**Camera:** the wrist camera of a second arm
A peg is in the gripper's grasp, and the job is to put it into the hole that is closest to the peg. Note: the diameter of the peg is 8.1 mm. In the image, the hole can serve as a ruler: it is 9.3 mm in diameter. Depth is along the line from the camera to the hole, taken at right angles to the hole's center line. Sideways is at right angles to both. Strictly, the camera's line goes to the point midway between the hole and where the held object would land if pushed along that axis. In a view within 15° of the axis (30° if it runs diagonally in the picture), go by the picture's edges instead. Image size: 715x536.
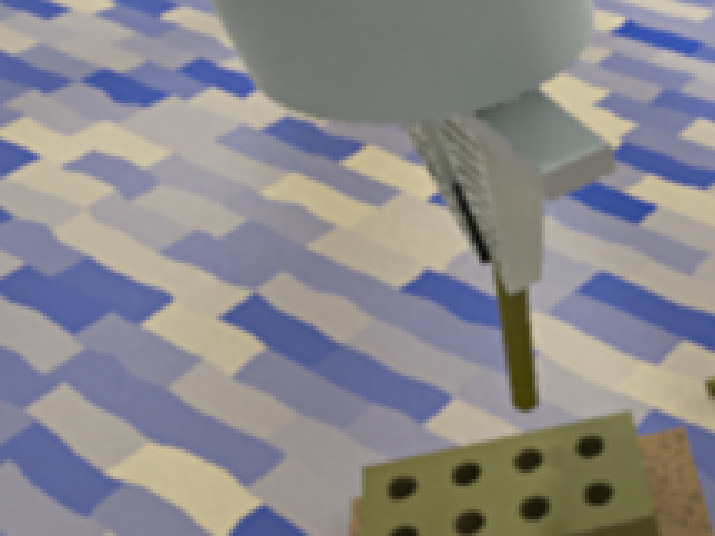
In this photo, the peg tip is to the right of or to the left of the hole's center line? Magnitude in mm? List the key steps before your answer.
Tip at [525, 402], hole at [528, 460]
Gap along the axis ≈ 23.3 mm
Pushed straight in, it lands at [544, 450]
Its miss has a component of 18.3 px to the right
Scale that way ≈ 3.19 px/mm
Offset = 18.3 / 3.19 = 5.7 mm
So: right, 5.7 mm

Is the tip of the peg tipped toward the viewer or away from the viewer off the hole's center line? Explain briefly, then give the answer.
Tip at [525, 402]
30 mm back along its center line: [517, 337]
If it were straight, that would be at [496, 329]
The difference has a component of 11.8 px toward the viewer
At about 2.44 px/mm, that's 11.8 / 2.44 = 4.8 mm
Its top leans asin(4.8 / 30) = 9° that way, so its tip points away from the viewer
So: away

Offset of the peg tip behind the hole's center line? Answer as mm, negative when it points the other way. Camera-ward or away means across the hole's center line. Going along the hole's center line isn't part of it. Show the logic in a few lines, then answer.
Tip at [525, 402], hole at [528, 460]
Gap along the axis ≈ 23.3 mm
Pushed straight in, it lands at [544, 450]
Its miss has a component of 3.5 px away from the viewer
Scale that way ≈ 2.31 px/mm
Offset = 3.5 / 2.31 = 1.5 mm
So: 1.5

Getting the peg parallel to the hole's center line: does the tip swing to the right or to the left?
right

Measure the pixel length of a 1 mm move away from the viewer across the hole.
2.3
